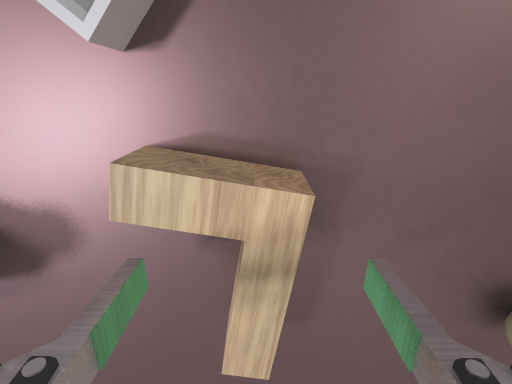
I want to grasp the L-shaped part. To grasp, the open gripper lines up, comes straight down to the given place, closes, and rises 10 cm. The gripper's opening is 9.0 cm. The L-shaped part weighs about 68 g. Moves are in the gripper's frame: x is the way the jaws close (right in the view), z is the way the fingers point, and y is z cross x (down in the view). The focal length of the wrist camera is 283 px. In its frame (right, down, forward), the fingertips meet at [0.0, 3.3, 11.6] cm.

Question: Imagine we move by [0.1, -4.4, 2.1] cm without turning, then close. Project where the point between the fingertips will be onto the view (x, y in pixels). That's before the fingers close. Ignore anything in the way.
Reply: [258, 156]

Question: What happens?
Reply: A finger hits the L-shaped part on the way in.
